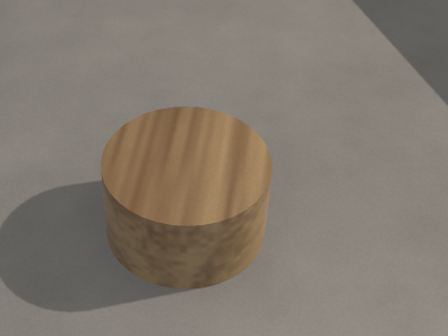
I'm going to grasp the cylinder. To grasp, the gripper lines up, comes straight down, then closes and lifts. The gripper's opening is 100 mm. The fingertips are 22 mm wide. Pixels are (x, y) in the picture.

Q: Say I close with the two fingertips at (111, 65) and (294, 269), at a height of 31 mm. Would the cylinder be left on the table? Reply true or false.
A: true
